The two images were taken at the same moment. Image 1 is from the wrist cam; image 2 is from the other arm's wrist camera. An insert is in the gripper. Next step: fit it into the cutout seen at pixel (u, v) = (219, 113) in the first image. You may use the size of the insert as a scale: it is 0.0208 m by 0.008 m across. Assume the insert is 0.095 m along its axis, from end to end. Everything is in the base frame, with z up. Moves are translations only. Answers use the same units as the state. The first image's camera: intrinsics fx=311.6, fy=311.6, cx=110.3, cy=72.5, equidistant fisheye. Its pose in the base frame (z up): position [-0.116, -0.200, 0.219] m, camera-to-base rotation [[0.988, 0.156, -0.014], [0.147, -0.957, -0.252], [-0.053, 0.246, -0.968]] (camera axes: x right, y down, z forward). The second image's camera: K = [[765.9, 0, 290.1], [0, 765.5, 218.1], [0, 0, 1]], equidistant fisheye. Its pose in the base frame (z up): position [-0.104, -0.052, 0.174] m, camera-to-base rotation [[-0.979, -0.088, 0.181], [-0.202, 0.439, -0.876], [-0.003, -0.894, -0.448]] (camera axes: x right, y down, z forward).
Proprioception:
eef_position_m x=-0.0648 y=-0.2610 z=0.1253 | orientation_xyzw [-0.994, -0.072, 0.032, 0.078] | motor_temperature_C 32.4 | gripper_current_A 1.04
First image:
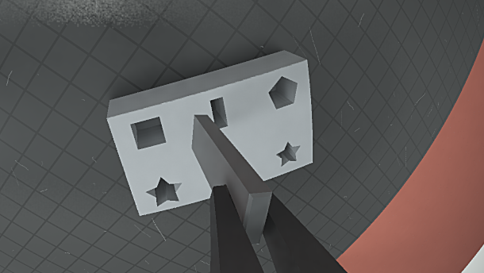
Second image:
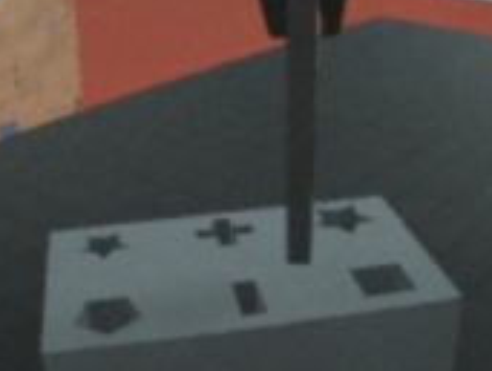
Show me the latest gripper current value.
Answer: 1.04 A
